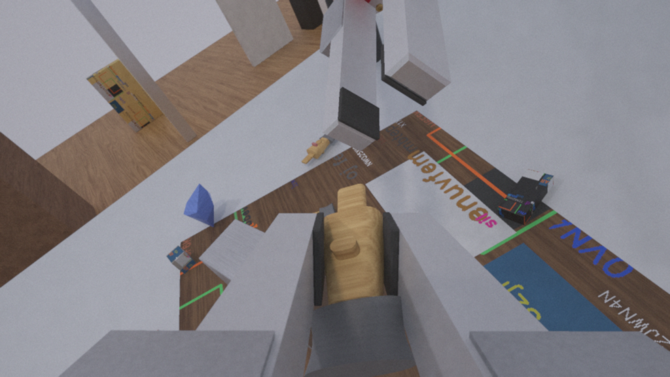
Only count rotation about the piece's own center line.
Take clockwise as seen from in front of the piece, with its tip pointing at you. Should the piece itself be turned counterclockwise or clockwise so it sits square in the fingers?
counterclockwise
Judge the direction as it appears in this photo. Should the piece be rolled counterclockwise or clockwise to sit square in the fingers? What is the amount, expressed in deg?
clockwise, 20°
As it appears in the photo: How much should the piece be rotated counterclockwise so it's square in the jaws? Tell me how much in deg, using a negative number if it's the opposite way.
-20
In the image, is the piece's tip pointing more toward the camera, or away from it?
away
